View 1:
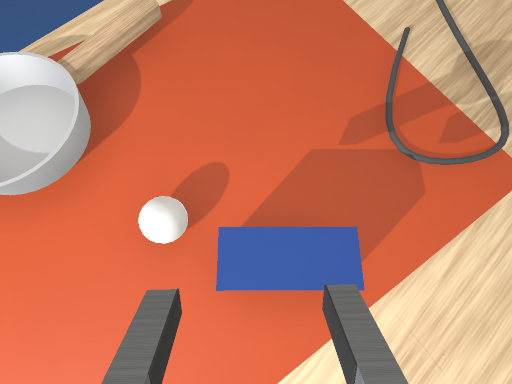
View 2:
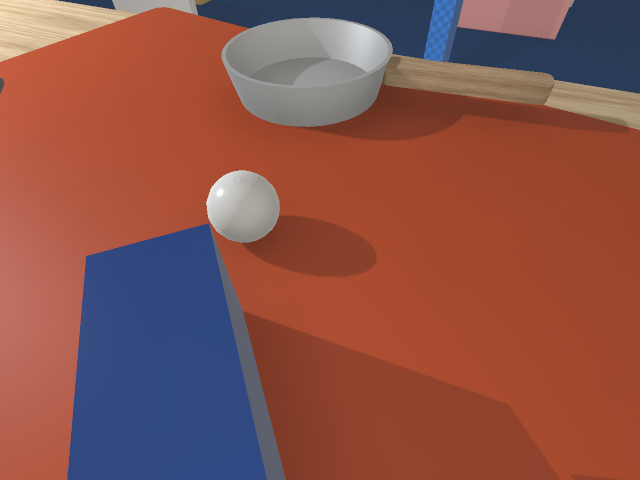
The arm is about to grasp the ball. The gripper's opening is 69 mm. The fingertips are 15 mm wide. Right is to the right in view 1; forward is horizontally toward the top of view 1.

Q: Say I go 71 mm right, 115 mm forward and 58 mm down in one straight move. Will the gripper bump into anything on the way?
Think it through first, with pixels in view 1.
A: Path of the gripper's tip: (252, 298) to (340, 145)
Height above the table: 105 mm to 47 mm
Nothing is in the way.
Answer: No
